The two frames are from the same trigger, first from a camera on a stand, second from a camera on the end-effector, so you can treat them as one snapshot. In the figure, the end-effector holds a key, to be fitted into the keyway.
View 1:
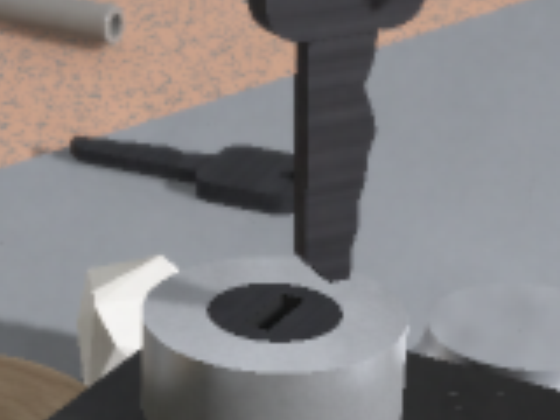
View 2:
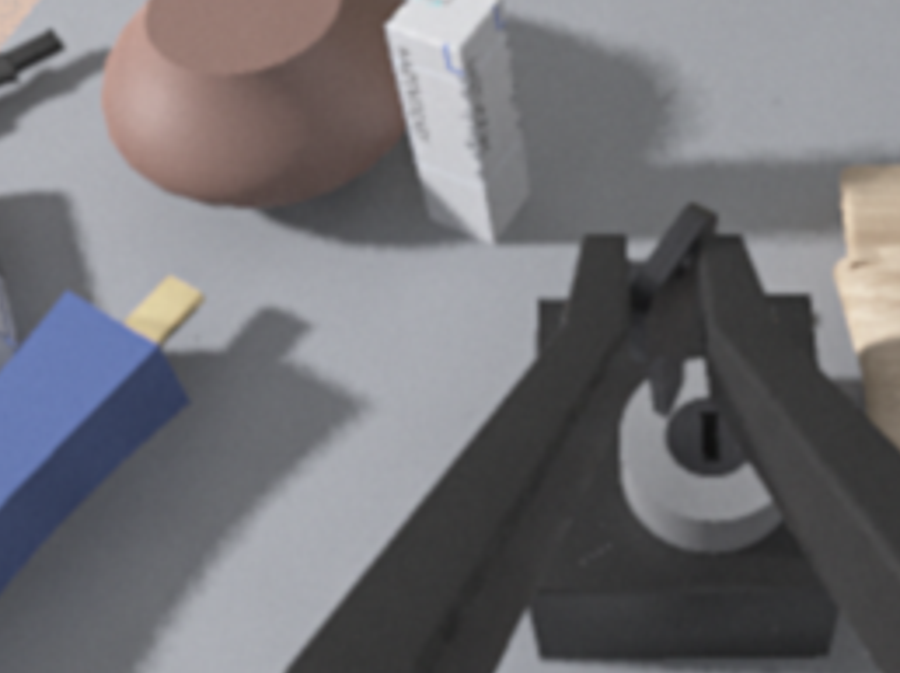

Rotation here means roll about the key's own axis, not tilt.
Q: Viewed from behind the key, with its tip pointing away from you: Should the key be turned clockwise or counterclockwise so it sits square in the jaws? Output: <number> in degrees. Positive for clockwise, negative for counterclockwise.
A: -32

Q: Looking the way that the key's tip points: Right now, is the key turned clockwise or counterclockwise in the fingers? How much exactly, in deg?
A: 32° clockwise

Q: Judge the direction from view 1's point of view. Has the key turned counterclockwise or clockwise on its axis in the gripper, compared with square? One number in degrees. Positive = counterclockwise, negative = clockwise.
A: -32
